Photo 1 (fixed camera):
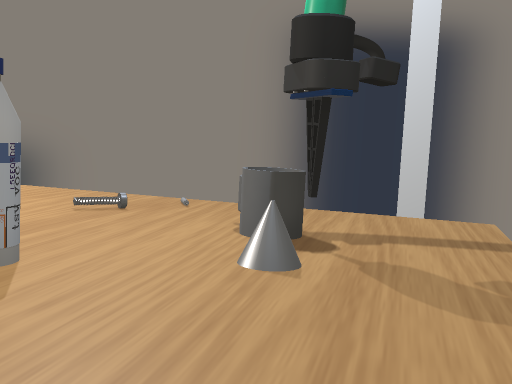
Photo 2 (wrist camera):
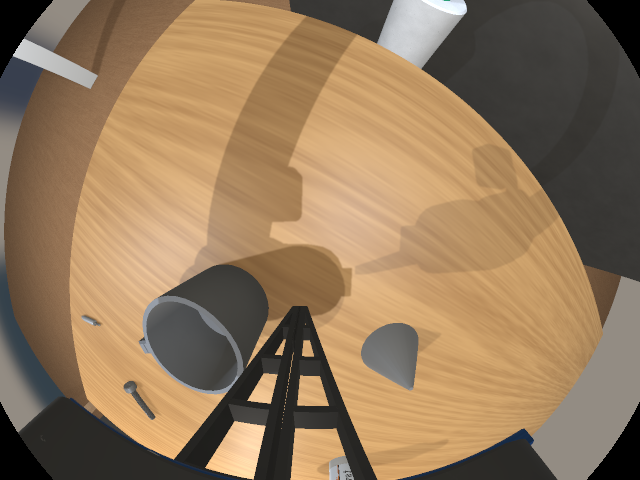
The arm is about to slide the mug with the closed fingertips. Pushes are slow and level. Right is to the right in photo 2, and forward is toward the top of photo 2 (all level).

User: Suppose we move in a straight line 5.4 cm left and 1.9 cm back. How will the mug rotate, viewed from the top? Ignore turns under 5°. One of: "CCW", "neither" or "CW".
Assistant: neither

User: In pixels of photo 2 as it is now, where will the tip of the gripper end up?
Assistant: [221, 331]

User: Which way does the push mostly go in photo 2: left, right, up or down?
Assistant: left

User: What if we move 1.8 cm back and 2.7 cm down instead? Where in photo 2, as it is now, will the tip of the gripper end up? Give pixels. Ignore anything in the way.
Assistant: [303, 317]

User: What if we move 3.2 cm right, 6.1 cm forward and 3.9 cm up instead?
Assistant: [372, 208]
